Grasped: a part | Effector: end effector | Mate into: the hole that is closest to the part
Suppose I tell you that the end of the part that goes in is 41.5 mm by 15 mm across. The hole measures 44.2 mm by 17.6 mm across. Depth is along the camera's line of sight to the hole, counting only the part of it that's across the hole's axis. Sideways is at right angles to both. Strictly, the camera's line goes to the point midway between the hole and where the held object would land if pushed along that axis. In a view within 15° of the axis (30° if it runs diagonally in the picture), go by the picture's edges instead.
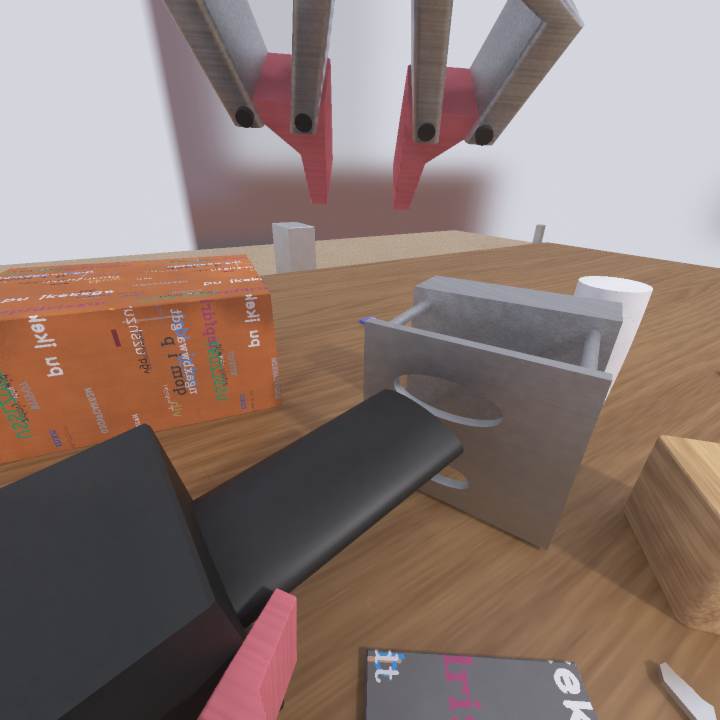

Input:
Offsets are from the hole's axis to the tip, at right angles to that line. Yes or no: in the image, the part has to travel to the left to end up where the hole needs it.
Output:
No
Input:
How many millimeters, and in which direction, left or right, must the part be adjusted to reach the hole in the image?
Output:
2.9 mm, right
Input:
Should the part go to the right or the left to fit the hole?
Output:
It should go to the right.
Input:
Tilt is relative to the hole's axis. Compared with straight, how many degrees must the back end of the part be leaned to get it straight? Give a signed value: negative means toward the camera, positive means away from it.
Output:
-17°
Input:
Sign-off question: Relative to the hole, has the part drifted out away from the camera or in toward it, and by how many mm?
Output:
Out away from the camera, 4.6 mm
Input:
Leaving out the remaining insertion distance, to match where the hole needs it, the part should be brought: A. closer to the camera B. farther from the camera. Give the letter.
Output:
A
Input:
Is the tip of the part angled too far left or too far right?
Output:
Too far right
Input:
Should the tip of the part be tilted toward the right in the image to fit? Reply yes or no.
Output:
no
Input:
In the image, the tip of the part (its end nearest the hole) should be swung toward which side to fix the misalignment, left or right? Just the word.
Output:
left
